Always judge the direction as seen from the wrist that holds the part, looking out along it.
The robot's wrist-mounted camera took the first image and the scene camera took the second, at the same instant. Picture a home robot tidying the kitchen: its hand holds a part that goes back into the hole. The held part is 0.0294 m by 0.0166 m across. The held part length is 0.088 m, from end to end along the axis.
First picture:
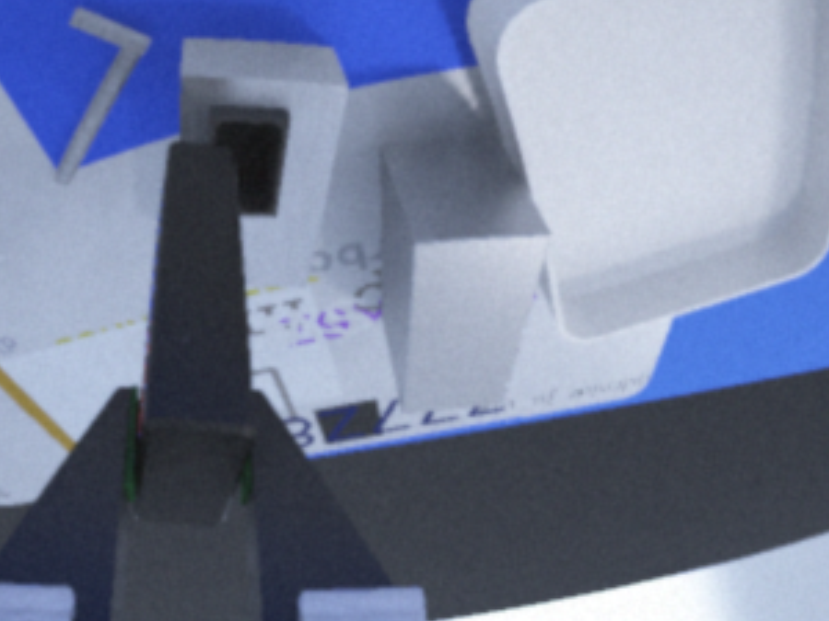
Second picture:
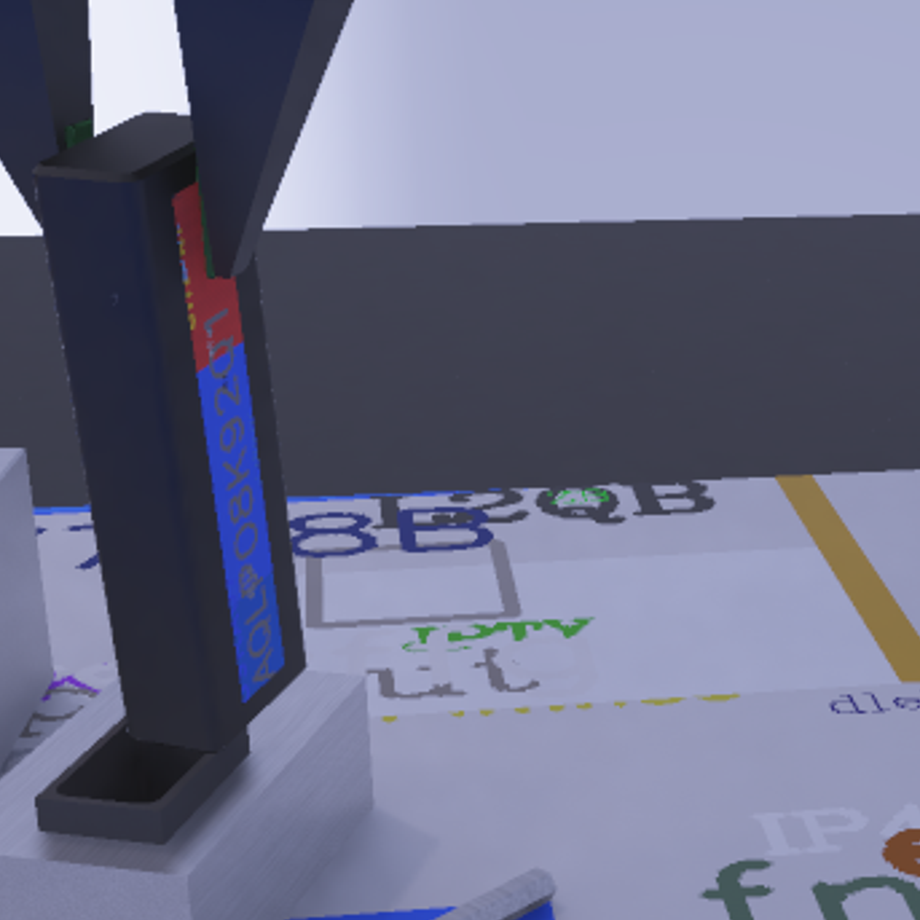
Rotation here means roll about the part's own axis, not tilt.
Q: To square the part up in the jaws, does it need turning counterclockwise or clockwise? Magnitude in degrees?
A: Counterclockwise, 7°
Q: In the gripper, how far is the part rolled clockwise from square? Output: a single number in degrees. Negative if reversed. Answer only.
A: 7
